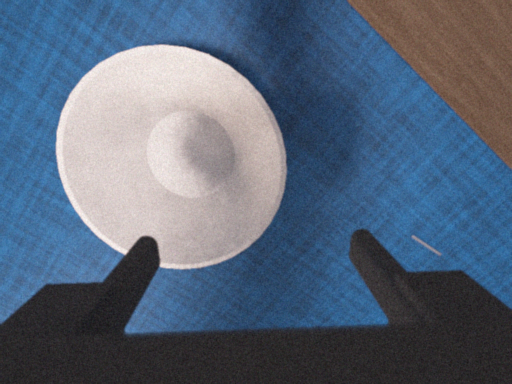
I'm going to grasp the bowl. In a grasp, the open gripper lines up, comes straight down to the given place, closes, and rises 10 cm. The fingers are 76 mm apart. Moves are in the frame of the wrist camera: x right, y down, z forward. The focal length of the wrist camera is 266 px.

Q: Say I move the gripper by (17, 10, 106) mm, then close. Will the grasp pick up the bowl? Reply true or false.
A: false
